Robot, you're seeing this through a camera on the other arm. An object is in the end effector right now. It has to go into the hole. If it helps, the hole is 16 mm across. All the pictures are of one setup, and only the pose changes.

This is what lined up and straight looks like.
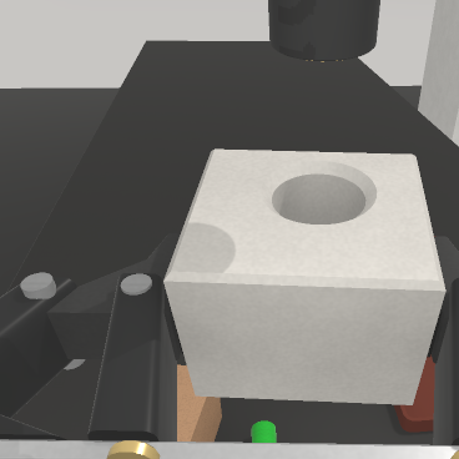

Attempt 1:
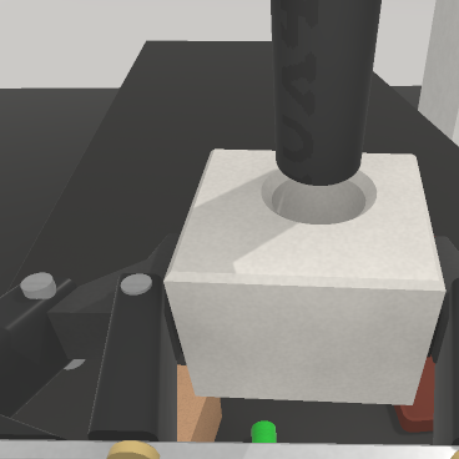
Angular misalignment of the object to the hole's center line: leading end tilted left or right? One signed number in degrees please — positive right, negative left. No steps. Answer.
-1

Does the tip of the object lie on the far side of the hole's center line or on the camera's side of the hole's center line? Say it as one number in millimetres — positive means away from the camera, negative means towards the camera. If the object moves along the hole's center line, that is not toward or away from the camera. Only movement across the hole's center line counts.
3.7

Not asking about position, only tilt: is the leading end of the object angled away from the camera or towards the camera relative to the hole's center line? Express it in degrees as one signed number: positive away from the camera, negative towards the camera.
6
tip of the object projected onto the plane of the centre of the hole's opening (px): (317, 178)
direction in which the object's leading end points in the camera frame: [-0.02, 0.61, 0.79]
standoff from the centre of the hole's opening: 3.4 mm
